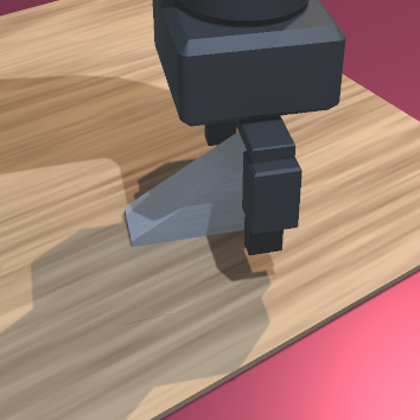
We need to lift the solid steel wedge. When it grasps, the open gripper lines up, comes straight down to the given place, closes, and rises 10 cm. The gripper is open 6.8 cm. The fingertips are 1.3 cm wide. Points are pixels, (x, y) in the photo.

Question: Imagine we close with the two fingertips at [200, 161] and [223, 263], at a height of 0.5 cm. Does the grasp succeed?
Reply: Yes.
